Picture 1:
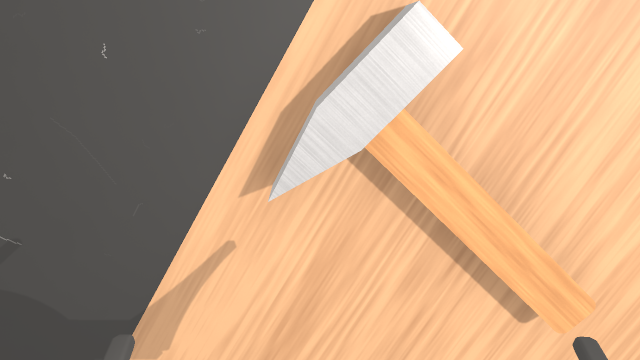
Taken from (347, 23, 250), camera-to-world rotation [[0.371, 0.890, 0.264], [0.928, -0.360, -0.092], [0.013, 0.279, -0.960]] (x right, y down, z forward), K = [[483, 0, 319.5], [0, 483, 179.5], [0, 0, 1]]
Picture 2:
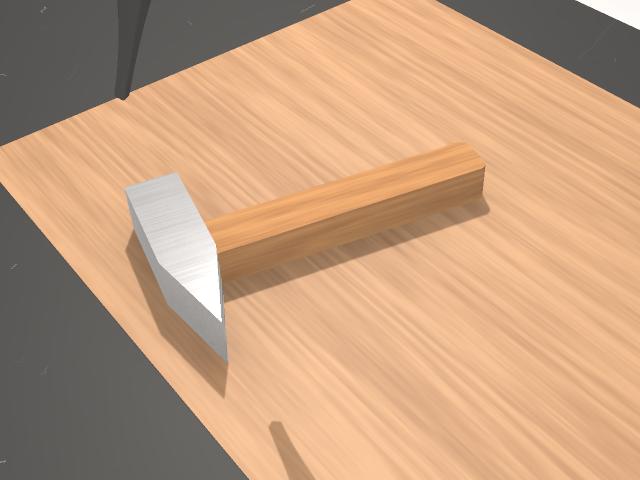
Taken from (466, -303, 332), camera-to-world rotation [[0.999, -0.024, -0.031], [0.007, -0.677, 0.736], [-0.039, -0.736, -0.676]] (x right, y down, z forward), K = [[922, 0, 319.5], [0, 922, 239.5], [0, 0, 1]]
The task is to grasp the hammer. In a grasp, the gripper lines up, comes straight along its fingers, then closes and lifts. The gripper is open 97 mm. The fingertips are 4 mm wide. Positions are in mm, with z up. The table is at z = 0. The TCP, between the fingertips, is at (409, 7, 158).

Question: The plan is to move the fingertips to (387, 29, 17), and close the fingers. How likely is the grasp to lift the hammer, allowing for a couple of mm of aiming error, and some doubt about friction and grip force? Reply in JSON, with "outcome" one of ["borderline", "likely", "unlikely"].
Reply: {"outcome": "unlikely"}

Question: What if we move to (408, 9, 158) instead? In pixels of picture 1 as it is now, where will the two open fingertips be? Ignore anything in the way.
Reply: (138, 329) and (580, 331)

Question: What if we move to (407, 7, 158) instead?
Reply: (128, 332) and (570, 334)

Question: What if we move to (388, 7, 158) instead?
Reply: (84, 254) and (549, 258)

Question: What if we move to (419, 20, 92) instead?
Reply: (246, 238) and (519, 241)
